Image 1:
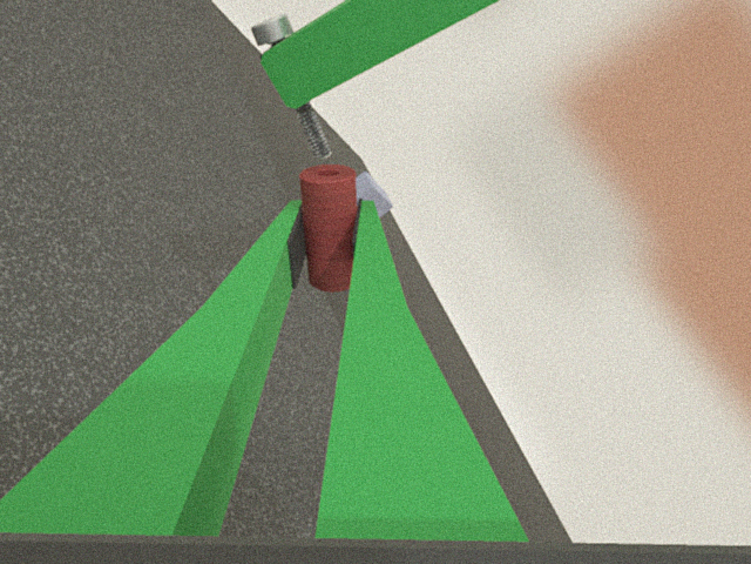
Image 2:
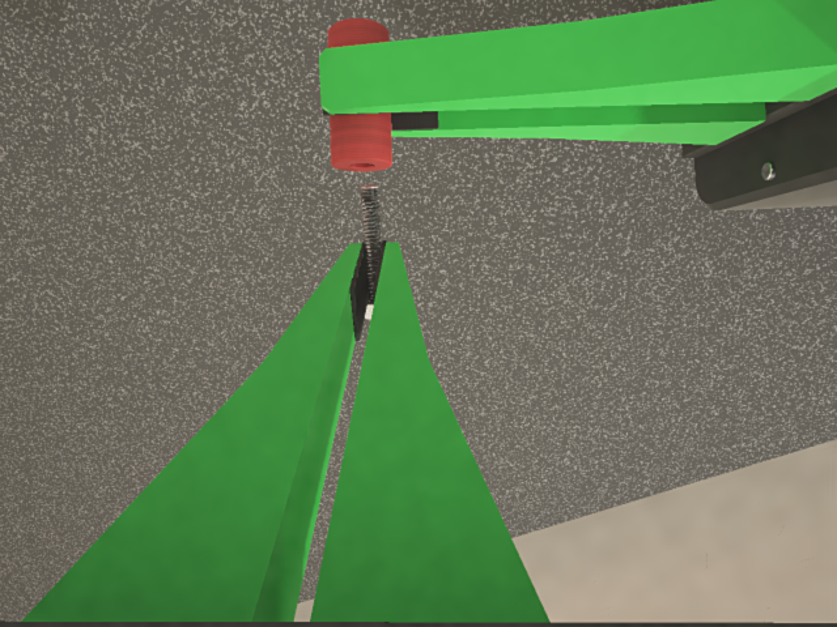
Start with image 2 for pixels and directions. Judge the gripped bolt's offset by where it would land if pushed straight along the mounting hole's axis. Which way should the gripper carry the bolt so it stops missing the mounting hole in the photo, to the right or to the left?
It should carry it to the left.
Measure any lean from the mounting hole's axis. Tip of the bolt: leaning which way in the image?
Left
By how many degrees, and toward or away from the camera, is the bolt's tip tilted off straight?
18 degrees, toward the camera.
